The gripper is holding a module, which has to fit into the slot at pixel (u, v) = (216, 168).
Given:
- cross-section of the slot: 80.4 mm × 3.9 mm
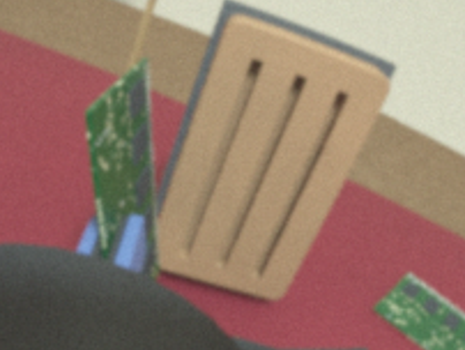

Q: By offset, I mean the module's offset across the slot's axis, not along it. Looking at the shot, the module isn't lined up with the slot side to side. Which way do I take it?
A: Right
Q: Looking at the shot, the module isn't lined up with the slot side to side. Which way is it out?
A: Left
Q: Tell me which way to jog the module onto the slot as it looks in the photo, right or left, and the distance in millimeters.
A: Right, 21.2 millimeters
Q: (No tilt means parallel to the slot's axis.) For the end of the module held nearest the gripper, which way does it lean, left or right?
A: left
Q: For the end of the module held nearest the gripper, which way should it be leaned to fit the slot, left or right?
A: right
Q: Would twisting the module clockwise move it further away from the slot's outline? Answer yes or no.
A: No
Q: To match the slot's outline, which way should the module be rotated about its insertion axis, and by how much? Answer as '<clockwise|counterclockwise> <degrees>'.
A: clockwise 19
